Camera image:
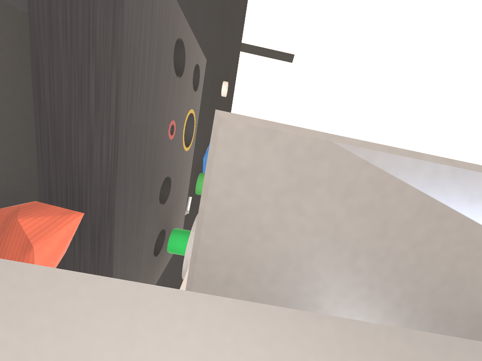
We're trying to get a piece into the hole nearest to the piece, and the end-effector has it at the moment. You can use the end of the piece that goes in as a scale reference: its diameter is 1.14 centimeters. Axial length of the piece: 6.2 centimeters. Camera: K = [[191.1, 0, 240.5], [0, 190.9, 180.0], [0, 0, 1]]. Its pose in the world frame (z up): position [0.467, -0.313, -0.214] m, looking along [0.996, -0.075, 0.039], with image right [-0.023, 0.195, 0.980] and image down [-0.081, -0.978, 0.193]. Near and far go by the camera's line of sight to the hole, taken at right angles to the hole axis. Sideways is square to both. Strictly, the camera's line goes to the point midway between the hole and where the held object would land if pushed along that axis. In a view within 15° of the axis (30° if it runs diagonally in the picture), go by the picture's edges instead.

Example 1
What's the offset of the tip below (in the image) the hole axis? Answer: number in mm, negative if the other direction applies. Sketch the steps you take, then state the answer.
Tip at (171, 240), hole at (160, 242)
Gap along the axis ≈ 3.8 mm
Pushed straight in, it lands at (163, 238)
Its miss has a component of 4.6 px up in the image
Scale that way ≈ 2.36 px/mm
Offset = 4.6 / 2.36 = 1.9 mm
Answer: -1.9
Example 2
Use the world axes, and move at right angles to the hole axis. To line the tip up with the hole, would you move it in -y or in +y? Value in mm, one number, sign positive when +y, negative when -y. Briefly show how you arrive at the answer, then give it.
Move down in the image ≈ 2.0 mm, along [-0.43, -0.90, 0.00]
Move away from the camera ≈ -3.4 mm, along [0.90, -0.43, 0.00]
y: 2.0 × -0.9 + -3.4 × -0.43 = -0.3 mm
Answer: -0.3
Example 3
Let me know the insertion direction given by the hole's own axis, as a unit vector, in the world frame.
[0.00, 0.00, -1.00]
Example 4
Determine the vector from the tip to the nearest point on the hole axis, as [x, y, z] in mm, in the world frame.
[-3.9, -0.3, 0.0]
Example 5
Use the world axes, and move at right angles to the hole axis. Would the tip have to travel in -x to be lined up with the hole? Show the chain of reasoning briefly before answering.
Move down in the image ≈ 2.0 mm, along [-0.43, -0.90, 0.00]
Move away from the camera ≈ -3.4 mm, along [0.90, -0.43, 0.00]
x: 2.0 × -0.43 + -3.4 × 0.9 = -3.9 mm
Answer: yes
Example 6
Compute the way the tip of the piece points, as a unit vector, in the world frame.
[0.00, 0.00, -1.00]
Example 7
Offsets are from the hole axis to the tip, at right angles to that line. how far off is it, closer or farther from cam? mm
farther, 3.4 mm
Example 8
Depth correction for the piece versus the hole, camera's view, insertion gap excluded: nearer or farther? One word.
nearer
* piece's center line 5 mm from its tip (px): (182, 241)
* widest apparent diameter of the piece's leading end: 25 px
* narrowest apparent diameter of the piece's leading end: 6 px
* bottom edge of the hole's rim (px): (155, 257)
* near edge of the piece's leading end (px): (168, 239)
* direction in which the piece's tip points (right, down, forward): [-0.98, -0.19, -0.04]
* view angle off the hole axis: 74 degrees
